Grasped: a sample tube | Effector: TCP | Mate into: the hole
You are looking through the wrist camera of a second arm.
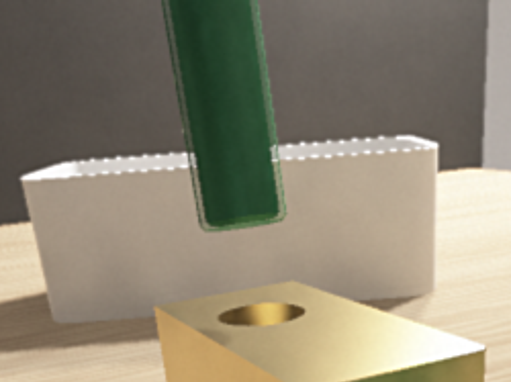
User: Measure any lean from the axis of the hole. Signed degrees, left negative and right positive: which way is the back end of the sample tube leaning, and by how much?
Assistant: -3.3°
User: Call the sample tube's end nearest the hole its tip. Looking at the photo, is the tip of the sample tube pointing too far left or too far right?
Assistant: It's pointing too far right.
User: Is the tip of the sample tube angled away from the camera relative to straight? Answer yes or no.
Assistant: no
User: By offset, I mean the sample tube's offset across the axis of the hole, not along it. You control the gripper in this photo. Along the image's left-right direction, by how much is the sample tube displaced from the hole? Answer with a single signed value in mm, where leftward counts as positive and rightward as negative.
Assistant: +1.8 mm
